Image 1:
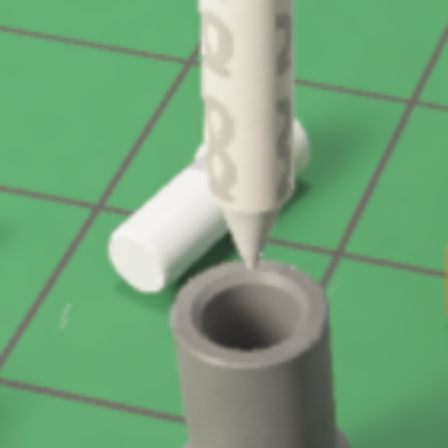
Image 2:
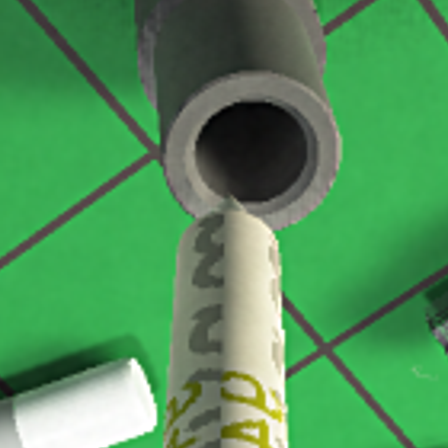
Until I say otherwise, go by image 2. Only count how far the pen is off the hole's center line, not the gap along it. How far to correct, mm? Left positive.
-3.3 mm
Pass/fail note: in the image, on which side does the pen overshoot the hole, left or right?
Left
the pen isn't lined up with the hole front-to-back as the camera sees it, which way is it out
back, away from the camera
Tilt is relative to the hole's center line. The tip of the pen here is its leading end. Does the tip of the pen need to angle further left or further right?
Further left
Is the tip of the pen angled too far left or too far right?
Too far right
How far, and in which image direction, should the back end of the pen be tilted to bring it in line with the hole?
5° to the right
